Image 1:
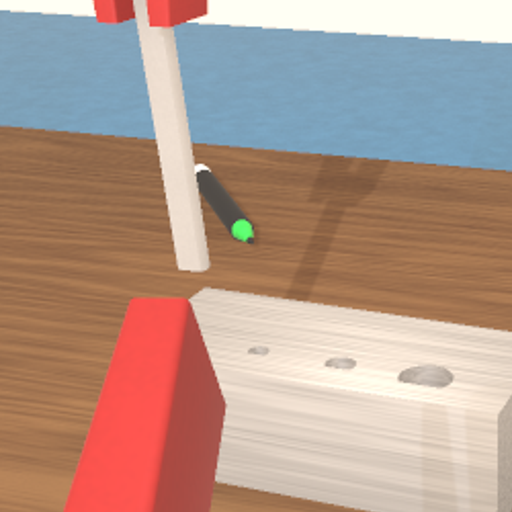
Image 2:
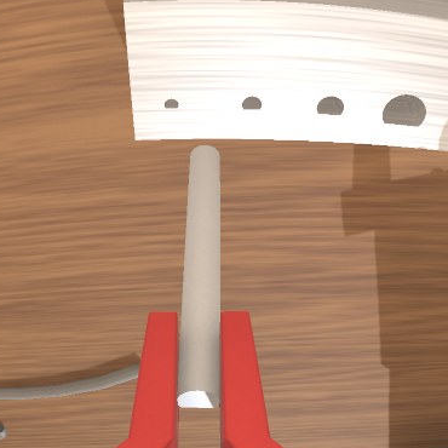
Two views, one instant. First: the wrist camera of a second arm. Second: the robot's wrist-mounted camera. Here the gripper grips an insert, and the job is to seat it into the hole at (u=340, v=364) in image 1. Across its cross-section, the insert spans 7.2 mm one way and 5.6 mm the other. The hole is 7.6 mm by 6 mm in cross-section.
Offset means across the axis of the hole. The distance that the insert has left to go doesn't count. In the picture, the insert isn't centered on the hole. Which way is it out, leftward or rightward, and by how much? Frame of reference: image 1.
Leftward, 31.3 mm

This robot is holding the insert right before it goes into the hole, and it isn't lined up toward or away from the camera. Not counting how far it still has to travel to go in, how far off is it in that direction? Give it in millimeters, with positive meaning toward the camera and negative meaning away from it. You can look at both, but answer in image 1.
-14.3 mm

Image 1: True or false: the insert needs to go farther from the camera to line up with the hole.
False

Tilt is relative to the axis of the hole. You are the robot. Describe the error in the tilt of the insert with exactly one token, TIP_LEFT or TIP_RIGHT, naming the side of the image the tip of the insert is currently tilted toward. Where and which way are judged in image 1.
TIP_RIGHT
